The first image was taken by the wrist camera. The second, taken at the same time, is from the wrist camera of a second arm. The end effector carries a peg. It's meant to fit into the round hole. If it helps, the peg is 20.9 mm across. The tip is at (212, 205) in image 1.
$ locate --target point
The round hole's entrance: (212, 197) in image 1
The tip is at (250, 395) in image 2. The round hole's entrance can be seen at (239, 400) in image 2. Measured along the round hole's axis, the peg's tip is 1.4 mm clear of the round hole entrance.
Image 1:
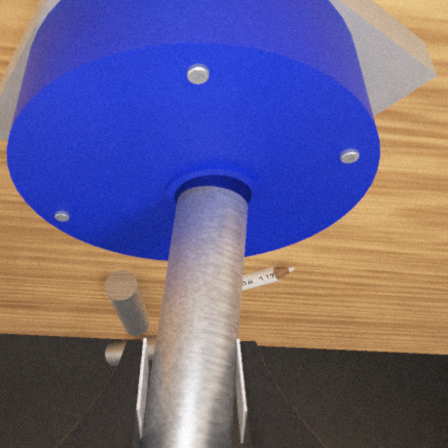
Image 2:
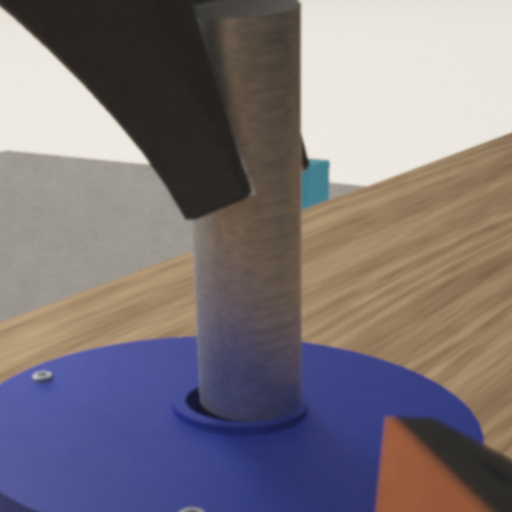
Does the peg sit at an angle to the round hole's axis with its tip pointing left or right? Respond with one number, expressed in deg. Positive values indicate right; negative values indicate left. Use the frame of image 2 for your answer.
2
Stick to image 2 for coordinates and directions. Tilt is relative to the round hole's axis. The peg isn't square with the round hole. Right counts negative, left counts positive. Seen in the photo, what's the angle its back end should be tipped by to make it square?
-2°
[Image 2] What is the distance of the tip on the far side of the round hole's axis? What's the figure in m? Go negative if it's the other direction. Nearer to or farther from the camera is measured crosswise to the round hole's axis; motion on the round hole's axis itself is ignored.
-0.0011
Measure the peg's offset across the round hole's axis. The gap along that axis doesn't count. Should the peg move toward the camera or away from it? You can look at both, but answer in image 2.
away
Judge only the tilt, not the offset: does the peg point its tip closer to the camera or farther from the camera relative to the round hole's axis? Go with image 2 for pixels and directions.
Farther
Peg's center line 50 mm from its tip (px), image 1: (192, 379)
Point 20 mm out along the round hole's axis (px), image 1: (214, 258)
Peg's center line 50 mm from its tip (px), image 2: (244, 160)
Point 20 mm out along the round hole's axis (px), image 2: (240, 308)
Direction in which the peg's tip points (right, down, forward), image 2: [0.09, 0.89, 0.44]
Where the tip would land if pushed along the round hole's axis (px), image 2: (250, 402)
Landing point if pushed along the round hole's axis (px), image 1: (212, 201)
